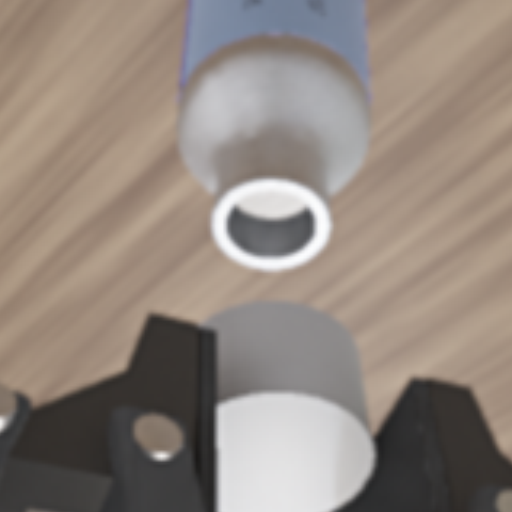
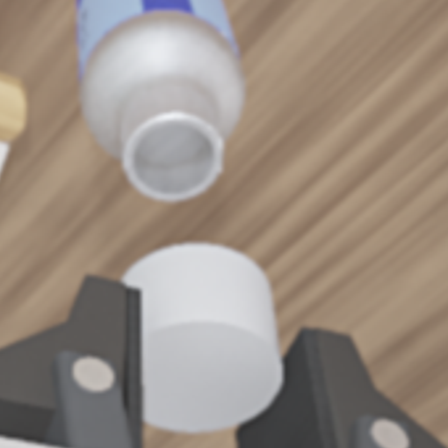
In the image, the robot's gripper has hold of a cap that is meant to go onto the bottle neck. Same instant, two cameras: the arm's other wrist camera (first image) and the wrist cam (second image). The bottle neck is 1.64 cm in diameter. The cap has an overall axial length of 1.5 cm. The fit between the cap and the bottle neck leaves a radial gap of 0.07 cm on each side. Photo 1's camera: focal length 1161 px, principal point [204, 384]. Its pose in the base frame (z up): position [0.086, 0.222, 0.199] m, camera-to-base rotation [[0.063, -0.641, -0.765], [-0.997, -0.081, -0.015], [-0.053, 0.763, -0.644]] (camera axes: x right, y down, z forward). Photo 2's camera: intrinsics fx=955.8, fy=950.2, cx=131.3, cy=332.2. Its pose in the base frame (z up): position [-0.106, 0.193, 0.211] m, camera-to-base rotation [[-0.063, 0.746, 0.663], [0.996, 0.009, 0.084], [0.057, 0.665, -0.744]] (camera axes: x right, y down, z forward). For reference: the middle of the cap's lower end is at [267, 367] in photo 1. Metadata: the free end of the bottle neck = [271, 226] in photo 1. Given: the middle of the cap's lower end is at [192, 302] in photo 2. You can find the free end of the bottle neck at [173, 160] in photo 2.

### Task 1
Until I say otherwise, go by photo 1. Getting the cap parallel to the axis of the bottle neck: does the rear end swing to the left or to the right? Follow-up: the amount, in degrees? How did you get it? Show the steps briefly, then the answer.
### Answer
Leading end at [267, 367]
10 mm back along its center line: [271, 429]
If it were straight, that would be at [266, 433]
The difference has a component of 4.9 px to the right
At about 8.75 px/mm, that's 4.9 / 8.75 = 0.6 mm
Its rear end leans asin(0.6 / 10) = 3° that way, so its leading end points to the left
=> 3 deg left
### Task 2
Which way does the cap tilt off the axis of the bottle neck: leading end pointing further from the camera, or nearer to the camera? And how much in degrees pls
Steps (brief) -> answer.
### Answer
If it were straight, the cap would be seen about 49° from end-on
It's seen about 45° from end-on
Its rear end leans 49 - 45 = 4° nearer to the camera, so its leading end points further from the camera
=> 4 deg further
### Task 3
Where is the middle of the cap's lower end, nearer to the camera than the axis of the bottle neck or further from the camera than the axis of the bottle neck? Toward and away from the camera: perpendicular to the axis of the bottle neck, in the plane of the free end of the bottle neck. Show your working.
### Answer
Photo 1: leading end at [267, 367], bottle neck at [271, 226]
Photo 2: leading end at [192, 302], bottle neck at [173, 160]
Let g be the gap along the axis, d the offset away from photo 1's camera, and s the offset to the right in photo 1
s ≈ 0.0 mm
In photo 1 it looks 16.8 mm out along the axis: 0.67 g + 0.74 d = 16.8
In photo 2 it looks 20.4 mm out along the axis: 0.53 g - 0.84 d - 0.12 s = 20.4
Solving: g = 30.6 mm, d = -5.0 mm
=> Nearer
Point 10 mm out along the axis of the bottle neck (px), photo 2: [179, 193]
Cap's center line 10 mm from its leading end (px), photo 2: [196, 352]
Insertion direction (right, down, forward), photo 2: [-0.06, -0.67, 0.74]
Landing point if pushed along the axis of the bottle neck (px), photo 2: [173, 185]
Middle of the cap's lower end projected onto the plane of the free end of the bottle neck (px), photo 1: [271, 199]
